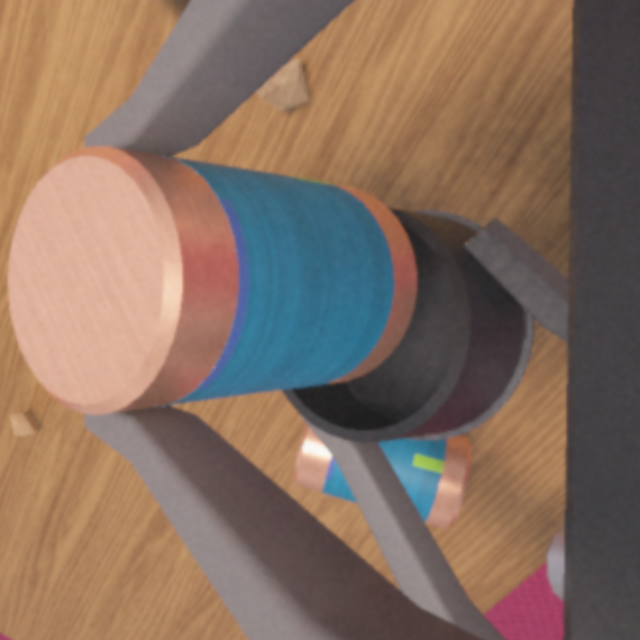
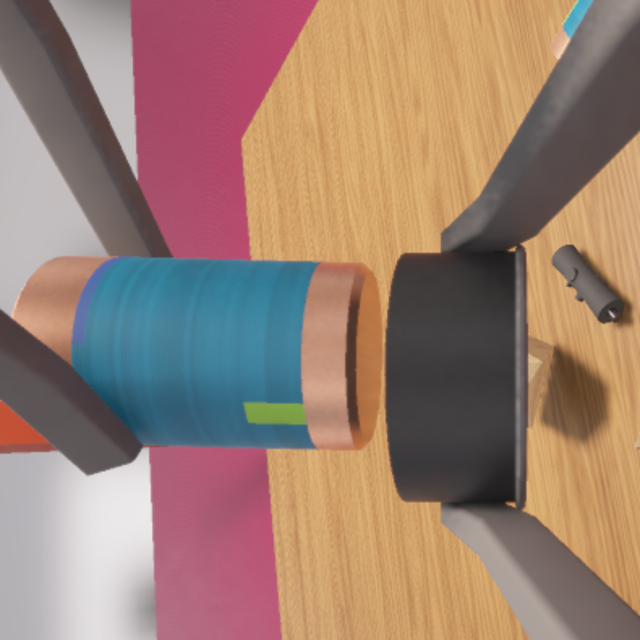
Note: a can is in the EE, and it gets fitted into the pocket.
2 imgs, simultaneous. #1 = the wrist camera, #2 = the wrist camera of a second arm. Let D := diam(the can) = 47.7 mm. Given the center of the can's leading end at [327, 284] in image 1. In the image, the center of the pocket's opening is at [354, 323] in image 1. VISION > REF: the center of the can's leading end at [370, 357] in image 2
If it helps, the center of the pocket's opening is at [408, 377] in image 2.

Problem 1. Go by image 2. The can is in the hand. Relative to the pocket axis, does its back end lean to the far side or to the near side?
near side
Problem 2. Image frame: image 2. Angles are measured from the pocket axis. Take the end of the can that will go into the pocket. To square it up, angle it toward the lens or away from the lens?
Toward the lens
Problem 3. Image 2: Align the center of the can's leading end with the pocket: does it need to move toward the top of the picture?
no
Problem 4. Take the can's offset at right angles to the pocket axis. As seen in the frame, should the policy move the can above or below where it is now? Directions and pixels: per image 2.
Below
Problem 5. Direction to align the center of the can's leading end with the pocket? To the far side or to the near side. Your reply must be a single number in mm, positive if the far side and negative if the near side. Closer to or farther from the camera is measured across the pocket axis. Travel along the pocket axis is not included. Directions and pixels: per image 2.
-7.9
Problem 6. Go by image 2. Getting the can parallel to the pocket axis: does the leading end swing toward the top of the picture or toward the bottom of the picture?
up
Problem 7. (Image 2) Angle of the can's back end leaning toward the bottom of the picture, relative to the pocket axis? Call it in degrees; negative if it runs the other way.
-2
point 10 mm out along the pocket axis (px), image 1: [330, 322]
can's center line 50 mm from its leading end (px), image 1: [185, 282]
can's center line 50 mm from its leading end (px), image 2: [176, 352]
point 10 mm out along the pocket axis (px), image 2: [368, 377]
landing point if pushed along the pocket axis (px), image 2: [413, 357]
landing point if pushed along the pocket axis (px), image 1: [354, 286]
